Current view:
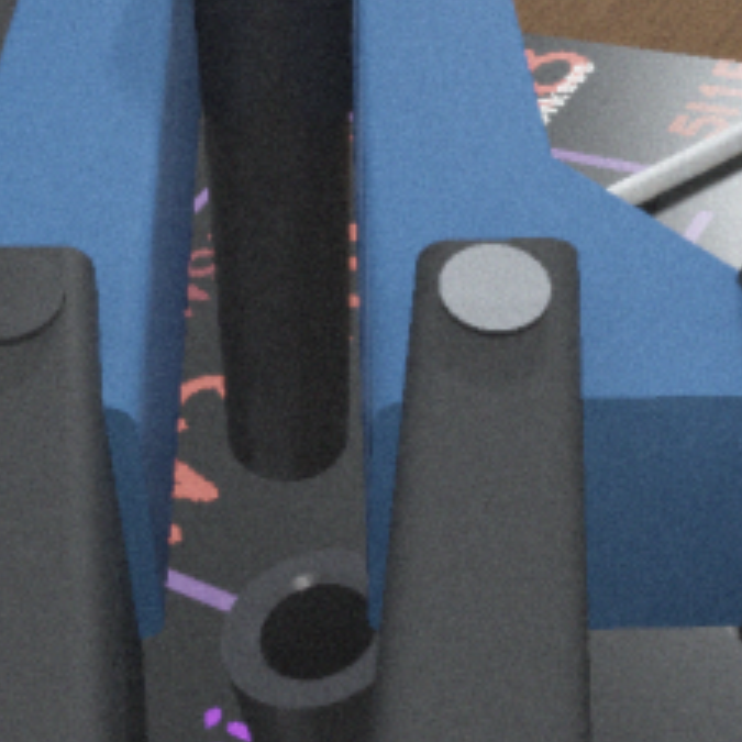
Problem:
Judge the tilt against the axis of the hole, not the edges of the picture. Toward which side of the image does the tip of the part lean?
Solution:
Left

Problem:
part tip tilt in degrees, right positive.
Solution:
-8

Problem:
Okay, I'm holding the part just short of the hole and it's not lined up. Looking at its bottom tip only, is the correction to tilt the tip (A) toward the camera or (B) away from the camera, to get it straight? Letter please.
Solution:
A

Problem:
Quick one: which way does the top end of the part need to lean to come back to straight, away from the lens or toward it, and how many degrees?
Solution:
Away from the lens, 15°

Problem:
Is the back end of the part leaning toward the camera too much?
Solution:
Yes

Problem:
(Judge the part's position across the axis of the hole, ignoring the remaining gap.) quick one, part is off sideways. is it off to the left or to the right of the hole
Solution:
to the right
